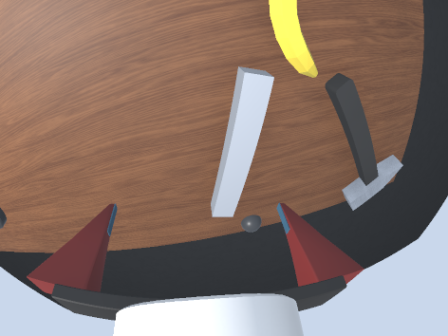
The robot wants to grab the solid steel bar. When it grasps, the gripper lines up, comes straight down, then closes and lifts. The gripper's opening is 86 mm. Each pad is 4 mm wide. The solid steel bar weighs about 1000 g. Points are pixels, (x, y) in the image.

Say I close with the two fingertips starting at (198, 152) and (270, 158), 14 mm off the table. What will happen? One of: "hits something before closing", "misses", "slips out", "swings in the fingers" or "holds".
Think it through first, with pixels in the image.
Way in: clear.
The fingers overlap it by 9 mm from their tips.
Width at the pads: 28 mm
Once gripped, the pads press on it head-on.
Weight: about 1000 g
Center of mass: (237, 154), 1 mm horizontally from the middle of where it's gripped
The pads can hold that.
Answer: holds
